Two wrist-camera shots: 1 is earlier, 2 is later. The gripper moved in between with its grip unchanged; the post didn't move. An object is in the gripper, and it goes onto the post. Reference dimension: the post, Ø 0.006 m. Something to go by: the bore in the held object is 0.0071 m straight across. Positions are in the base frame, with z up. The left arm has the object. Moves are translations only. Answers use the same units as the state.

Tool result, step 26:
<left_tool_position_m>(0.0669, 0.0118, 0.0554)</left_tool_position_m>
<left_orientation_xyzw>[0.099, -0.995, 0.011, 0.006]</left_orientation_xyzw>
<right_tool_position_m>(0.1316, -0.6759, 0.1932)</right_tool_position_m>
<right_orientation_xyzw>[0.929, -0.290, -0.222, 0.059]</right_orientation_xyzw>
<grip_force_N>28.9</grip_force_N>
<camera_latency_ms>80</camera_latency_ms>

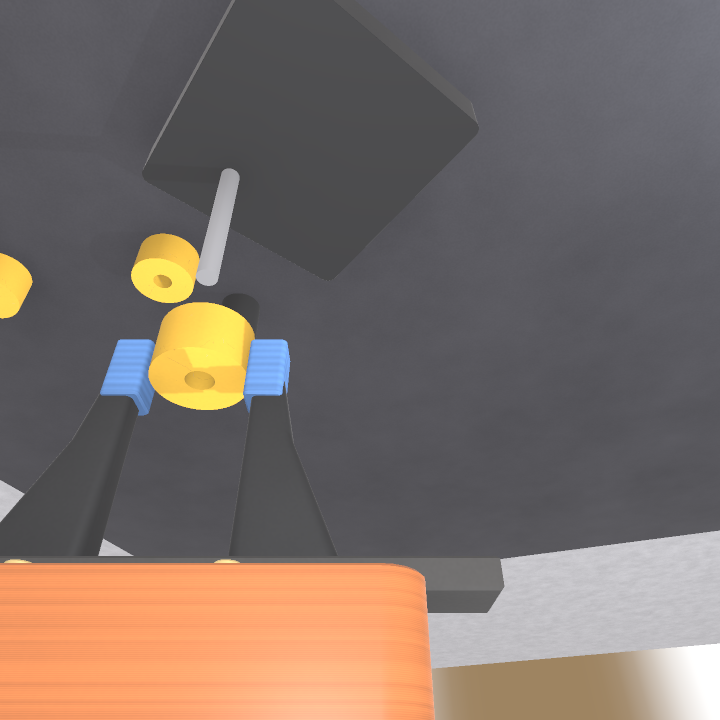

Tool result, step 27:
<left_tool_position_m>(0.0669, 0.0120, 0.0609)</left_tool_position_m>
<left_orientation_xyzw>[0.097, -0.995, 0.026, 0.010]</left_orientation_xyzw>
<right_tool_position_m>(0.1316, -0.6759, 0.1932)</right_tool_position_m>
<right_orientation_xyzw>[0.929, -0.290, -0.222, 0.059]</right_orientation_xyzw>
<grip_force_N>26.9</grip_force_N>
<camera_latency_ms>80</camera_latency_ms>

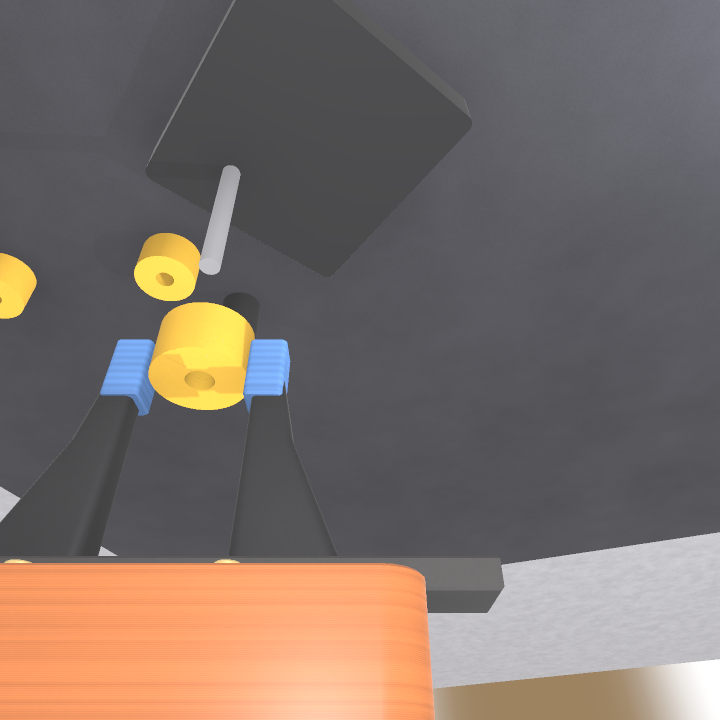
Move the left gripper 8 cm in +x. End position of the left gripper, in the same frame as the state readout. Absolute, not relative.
(0.1469, 0.0120, 0.0609)
